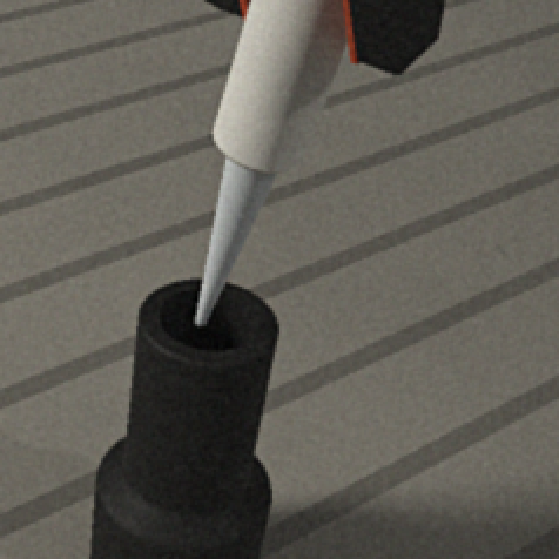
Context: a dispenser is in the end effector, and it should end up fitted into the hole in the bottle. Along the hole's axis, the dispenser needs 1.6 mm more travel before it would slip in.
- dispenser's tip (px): (200, 322)
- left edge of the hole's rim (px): (159, 312)
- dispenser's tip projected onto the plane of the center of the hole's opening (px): (199, 332)

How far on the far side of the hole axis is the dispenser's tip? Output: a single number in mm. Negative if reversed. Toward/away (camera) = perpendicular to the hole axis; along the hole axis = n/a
-3

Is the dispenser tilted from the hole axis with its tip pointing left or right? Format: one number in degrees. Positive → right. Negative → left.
-7.7

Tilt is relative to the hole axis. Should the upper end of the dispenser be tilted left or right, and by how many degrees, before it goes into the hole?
Left, 7.7 degrees

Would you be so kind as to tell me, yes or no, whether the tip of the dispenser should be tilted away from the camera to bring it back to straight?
No

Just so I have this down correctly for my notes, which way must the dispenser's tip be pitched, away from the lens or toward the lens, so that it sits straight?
Toward
